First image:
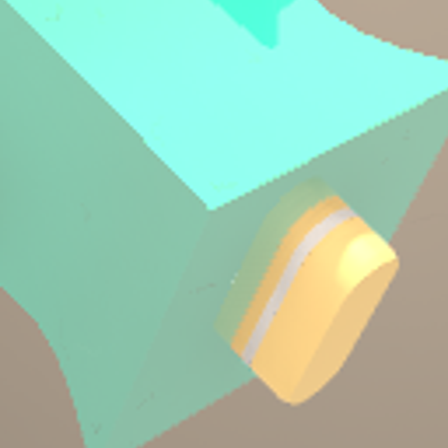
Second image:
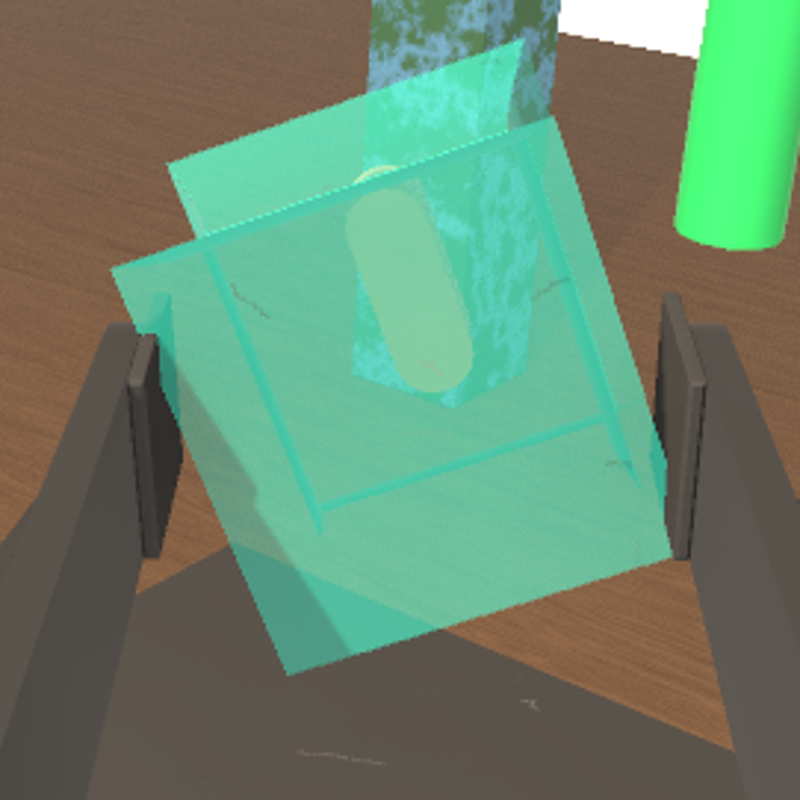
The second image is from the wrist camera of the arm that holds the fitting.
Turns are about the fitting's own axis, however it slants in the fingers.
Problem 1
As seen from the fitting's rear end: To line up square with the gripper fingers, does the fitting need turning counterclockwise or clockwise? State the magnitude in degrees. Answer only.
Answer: clockwise, 19°
